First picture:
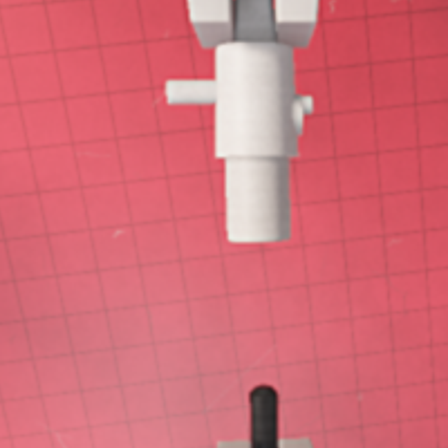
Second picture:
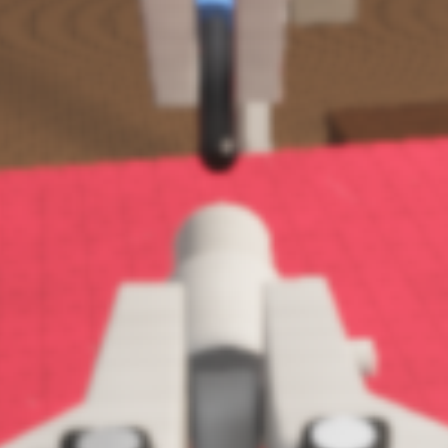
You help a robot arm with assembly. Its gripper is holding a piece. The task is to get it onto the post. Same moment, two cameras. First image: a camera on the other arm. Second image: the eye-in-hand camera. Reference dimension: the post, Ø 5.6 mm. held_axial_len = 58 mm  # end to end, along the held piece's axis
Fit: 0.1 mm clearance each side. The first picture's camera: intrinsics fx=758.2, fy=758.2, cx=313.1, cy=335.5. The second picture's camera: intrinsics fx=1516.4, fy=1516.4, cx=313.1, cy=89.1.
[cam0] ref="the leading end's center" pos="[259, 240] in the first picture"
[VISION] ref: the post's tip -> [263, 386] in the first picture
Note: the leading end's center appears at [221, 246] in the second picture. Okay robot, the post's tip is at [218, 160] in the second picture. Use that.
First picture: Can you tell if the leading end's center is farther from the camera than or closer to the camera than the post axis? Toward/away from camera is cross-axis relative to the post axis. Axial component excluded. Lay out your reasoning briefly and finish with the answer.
The first picture: leading end at [259, 240], post at [263, 386]
The second picture: leading end at [221, 246], post at [218, 160]
Let g be the gap along the axis, d the offset away from the first picture's camera, and s the offset to the right in the first picture
s ≈ 0.0 mm
In the first picture it looks 26.4 mm out along the axis: 0.97 g + 0.26 d = 26.4
In the second picture it looks 10.2 mm out along the axis: 0.41 g + 0.91 d = 10.2
Solving: g = 27.5 mm, d = -1.2 mm
Final answer: Closer
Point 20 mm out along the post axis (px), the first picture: [260, 281]
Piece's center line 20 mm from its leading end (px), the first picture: [257, 125]
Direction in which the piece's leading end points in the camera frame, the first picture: [0.01, 0.98, 0.20]
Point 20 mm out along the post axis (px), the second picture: [220, 228]
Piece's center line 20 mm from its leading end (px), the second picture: [223, 335]
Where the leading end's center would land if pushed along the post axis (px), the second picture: [218, 150]
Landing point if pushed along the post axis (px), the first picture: [263, 388]
